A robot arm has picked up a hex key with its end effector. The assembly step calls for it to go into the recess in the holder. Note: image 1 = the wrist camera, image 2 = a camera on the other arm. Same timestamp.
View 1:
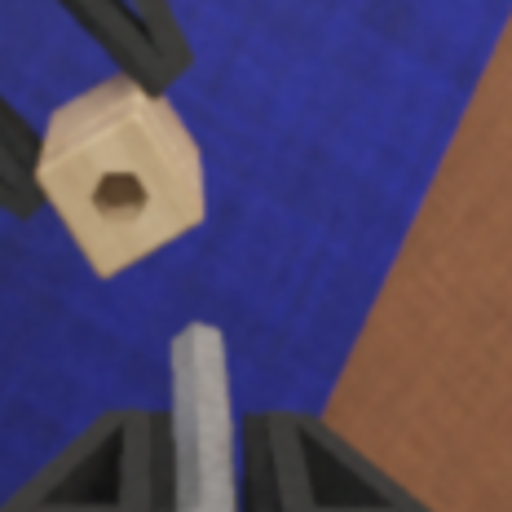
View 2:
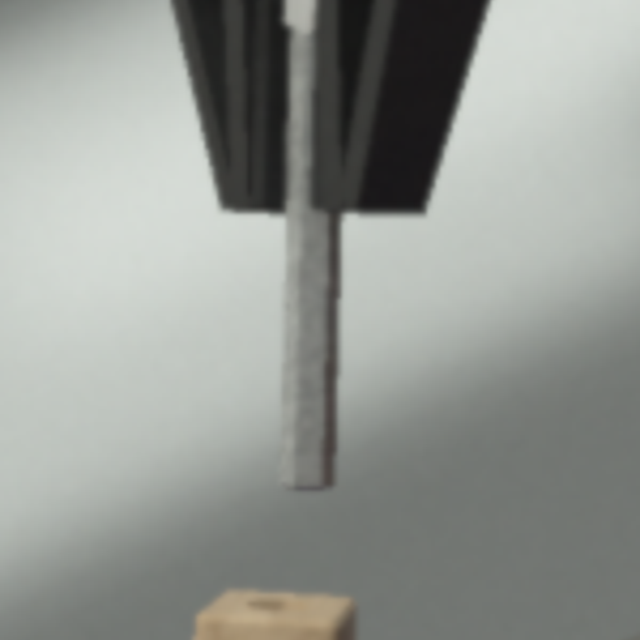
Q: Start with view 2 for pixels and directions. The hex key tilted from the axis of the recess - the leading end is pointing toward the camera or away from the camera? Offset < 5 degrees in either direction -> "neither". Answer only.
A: neither
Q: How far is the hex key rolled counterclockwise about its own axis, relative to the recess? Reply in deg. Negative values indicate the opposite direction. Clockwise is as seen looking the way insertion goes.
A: -20
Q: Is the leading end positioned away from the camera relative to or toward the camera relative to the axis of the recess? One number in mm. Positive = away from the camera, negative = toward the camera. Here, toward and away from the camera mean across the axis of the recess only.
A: 12.4
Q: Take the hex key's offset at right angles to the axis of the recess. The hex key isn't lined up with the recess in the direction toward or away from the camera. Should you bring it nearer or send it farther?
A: Nearer
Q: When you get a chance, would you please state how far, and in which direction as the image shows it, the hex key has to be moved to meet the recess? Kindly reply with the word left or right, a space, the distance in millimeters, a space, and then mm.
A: left 1.9 mm
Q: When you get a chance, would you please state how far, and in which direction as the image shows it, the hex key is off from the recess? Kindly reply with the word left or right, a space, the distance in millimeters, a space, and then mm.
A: right 1.9 mm
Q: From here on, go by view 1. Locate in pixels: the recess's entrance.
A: [119, 197]
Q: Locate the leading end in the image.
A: [198, 347]
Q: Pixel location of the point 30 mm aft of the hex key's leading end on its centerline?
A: [206, 499]
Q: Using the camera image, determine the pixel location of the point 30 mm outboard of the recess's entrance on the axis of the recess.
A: [110, 309]
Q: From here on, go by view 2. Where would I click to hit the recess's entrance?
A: [278, 605]
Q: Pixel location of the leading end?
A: [307, 487]
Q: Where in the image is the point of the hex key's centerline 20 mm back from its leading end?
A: [313, 239]
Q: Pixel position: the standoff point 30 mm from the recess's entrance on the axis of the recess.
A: [289, 201]
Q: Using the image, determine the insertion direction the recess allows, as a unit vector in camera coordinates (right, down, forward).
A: [-0.03, 1.00, 0.04]
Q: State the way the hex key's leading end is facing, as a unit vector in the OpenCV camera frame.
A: [-0.03, 1.00, 0.04]
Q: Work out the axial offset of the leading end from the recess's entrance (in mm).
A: 7.4 mm
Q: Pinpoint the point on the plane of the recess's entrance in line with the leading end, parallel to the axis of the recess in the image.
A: [304, 578]
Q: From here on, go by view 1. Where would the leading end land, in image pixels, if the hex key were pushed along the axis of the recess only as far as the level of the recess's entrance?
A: [197, 318]
